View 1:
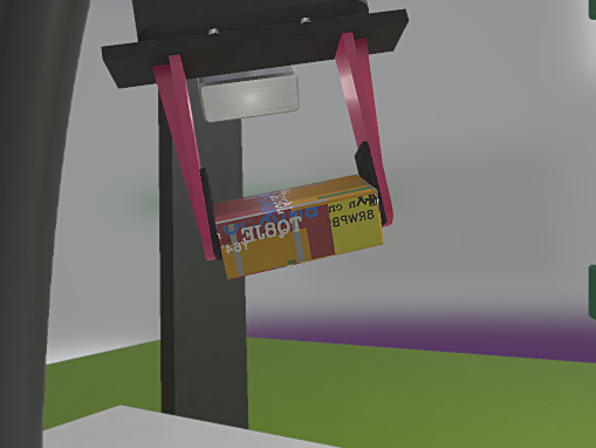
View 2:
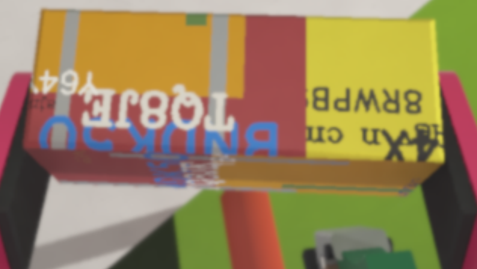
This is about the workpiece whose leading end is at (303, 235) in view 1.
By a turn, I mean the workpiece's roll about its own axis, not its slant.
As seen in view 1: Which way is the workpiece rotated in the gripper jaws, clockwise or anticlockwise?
Anticlockwise
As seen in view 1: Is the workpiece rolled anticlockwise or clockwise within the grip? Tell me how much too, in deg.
Anticlockwise, 2°
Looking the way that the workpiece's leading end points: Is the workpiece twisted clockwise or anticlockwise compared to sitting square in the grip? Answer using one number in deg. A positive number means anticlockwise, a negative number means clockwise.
-2
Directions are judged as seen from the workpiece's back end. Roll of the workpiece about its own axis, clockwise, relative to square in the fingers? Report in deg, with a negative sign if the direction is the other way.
2
